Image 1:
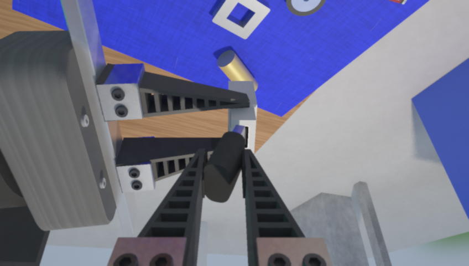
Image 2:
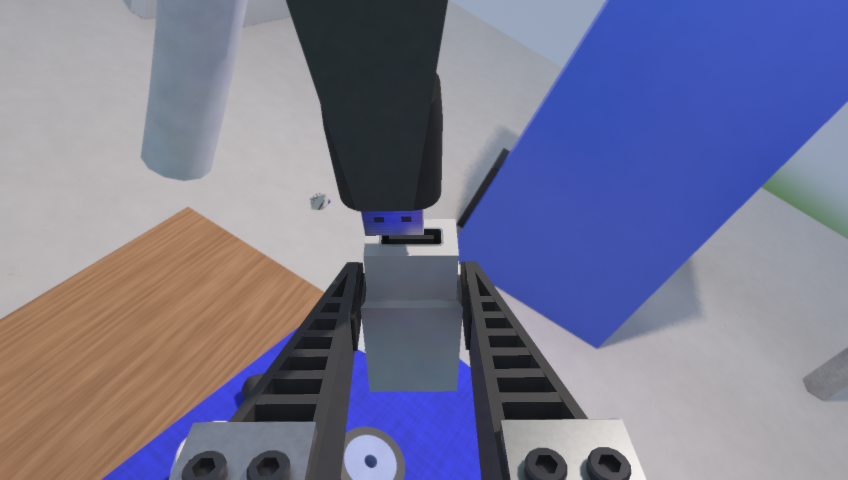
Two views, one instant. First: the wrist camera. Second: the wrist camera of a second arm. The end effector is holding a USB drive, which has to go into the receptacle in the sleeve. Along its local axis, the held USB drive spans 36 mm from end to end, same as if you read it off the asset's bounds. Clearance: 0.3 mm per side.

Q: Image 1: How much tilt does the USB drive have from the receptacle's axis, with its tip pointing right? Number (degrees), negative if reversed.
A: 16
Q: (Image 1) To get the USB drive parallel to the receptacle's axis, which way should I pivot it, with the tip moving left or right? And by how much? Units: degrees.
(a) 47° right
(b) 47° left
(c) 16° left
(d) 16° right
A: c
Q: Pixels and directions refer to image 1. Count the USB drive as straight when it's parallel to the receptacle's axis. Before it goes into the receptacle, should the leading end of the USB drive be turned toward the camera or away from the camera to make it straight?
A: toward
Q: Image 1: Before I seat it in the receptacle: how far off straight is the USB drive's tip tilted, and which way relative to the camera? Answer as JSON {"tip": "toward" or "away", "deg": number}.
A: {"tip": "away", "deg": 3}
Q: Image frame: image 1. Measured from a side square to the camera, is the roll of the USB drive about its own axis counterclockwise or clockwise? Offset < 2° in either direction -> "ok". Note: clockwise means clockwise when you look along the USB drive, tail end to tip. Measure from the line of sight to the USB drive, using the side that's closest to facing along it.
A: counterclockwise
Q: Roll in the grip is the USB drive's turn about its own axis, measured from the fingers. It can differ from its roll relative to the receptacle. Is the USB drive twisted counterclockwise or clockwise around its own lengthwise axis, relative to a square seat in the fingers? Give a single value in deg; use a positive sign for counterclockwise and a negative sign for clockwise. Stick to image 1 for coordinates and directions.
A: 0
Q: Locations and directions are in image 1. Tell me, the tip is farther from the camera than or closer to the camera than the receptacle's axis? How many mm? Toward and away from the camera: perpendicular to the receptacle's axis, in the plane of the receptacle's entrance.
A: 3.5 mm closer
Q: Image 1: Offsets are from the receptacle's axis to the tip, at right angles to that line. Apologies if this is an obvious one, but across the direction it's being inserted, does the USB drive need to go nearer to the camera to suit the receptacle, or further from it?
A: further
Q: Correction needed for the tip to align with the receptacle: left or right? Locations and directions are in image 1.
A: right
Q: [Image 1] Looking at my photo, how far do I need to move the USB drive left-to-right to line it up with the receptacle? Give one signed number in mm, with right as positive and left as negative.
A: +1.3 mm
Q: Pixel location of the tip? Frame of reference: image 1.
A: (240, 136)
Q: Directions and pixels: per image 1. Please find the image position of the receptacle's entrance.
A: (243, 137)
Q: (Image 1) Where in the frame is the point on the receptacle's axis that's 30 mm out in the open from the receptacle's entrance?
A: (245, 177)
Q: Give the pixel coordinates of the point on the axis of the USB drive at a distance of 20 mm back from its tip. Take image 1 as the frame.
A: (228, 159)
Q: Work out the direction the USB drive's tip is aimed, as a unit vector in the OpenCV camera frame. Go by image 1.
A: [0.26, -0.49, 0.83]
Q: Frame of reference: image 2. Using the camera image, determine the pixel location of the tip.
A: (394, 227)
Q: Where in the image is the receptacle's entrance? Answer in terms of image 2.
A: (411, 236)
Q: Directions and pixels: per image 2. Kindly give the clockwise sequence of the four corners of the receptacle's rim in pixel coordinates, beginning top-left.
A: (382, 229), (440, 228), (441, 244), (380, 244)
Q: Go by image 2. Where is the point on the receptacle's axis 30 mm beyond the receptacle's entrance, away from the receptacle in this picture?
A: (409, 106)
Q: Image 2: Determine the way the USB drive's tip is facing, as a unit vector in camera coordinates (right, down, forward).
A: [0.01, 0.55, 0.83]
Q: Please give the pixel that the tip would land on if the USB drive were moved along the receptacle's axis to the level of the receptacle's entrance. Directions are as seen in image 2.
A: (395, 241)
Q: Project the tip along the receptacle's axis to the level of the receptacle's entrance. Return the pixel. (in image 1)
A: (239, 131)
